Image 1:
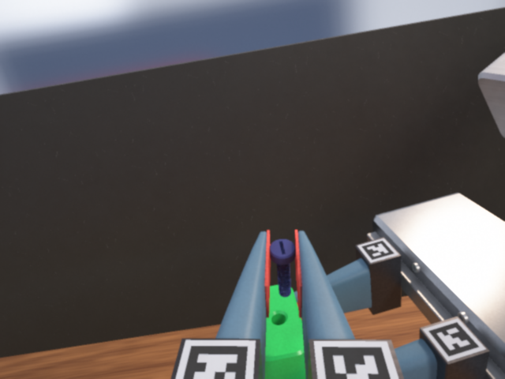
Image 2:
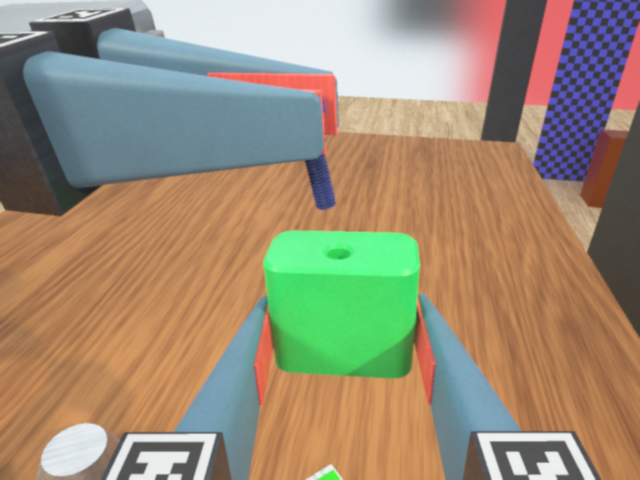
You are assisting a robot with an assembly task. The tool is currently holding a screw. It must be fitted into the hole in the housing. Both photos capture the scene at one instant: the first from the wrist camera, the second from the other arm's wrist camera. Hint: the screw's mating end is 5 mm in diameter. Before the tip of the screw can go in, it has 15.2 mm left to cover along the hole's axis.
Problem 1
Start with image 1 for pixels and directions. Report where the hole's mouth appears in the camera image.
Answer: (278, 317)
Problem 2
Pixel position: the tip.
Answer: (285, 292)
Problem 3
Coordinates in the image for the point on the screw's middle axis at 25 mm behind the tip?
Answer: (282, 248)
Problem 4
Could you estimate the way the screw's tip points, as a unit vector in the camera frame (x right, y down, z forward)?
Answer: [0.09, 0.79, 0.61]
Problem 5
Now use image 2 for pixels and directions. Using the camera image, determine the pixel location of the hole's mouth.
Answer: (338, 251)
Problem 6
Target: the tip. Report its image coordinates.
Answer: (326, 205)
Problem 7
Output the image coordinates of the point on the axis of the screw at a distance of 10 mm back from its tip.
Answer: (316, 166)
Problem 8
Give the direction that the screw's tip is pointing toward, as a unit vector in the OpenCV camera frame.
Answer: [0.21, 0.83, 0.51]
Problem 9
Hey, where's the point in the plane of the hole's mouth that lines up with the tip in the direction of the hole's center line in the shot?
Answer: (328, 259)
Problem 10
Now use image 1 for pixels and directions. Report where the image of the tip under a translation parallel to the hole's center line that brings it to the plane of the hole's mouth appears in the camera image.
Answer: (289, 319)
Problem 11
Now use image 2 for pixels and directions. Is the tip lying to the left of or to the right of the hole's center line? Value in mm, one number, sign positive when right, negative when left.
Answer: -2.6
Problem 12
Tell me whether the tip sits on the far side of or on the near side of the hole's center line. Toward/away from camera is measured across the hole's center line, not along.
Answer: near side
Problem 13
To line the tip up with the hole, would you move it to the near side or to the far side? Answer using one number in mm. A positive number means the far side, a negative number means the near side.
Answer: 3.9
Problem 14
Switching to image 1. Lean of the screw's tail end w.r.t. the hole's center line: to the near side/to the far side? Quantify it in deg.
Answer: near side, 9.8 degrees
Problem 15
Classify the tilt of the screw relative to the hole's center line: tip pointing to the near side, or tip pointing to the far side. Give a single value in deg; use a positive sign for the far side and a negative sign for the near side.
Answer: 9.8
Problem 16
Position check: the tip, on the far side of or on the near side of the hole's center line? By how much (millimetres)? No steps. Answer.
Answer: near side, 1.9 mm
